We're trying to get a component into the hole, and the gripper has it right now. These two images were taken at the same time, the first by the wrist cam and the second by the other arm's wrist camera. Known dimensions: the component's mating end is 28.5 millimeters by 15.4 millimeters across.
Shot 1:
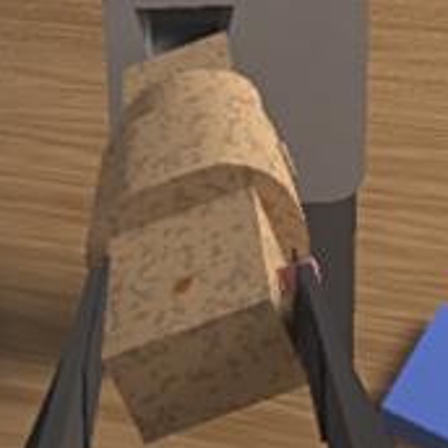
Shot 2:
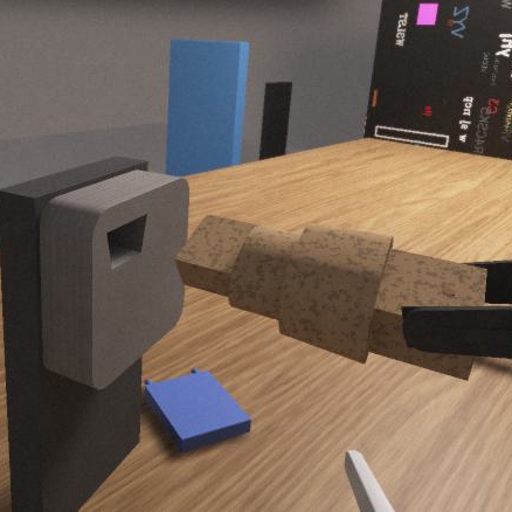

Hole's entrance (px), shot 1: (185, 31)
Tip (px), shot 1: (185, 72)
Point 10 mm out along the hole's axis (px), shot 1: (185, 47)
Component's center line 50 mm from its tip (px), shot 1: (194, 193)
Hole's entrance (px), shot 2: (127, 241)
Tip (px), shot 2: (192, 251)
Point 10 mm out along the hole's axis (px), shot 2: (148, 247)
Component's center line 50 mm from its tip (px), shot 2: (324, 284)
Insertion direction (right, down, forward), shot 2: [-0.88, -0.17, 0.45]
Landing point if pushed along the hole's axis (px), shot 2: (127, 236)
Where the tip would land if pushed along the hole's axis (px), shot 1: (184, 23)
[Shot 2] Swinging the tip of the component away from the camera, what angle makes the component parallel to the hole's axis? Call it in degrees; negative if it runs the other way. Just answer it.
+2
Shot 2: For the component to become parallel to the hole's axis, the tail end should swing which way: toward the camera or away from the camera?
Toward
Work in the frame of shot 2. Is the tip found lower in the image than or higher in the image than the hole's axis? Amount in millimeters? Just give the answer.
Higher, 2.3 mm
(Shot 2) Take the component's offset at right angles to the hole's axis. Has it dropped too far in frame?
No
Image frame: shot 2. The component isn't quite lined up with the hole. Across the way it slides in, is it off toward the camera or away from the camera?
toward
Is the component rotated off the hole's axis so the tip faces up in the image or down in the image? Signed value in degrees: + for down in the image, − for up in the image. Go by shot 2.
-1
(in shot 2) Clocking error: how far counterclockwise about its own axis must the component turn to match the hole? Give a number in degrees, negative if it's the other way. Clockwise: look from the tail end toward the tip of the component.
-20
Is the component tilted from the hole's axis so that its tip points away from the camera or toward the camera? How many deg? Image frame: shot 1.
Toward, 1 degree
